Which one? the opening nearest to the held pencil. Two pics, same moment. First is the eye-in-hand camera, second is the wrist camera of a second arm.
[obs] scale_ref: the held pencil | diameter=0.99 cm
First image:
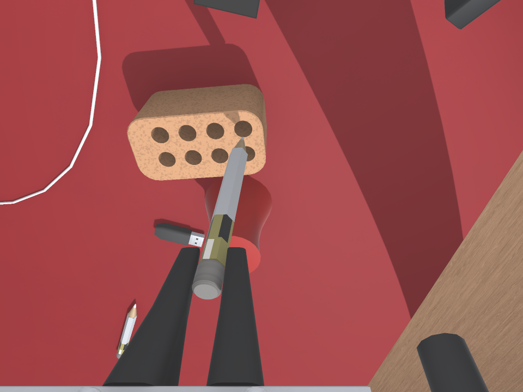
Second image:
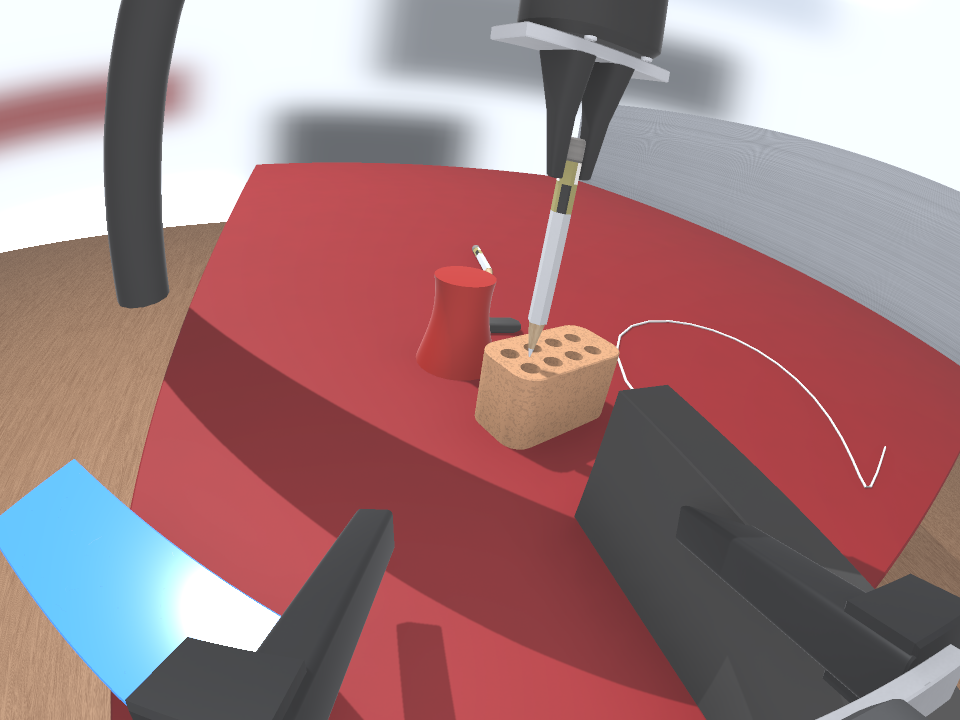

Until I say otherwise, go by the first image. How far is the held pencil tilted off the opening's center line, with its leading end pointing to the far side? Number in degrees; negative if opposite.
-1
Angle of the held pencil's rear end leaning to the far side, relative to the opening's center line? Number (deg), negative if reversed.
+1
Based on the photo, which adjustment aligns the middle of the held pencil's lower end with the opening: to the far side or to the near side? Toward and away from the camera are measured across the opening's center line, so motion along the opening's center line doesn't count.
near side
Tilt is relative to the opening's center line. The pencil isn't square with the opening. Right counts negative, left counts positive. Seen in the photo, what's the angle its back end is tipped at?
2°
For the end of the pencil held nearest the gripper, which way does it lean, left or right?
left
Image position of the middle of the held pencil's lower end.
(242, 137)
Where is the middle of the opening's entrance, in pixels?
(243, 129)
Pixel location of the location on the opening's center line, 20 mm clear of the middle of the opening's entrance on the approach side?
(240, 145)
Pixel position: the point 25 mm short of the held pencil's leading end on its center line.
(237, 160)
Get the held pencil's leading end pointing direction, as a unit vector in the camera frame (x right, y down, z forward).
[0.07, -0.61, 0.79]
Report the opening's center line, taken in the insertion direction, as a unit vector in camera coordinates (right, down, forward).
[0.02, -0.60, 0.80]
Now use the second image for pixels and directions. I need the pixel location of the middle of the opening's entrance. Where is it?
(530, 368)
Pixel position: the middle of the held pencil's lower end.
(529, 356)
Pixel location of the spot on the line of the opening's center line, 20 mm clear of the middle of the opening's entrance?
(537, 333)
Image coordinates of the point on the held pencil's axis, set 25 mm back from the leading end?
(539, 311)
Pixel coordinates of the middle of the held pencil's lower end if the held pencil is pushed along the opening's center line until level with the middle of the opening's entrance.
(527, 365)
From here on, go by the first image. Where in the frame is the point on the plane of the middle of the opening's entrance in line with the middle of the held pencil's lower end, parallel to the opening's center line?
(243, 133)
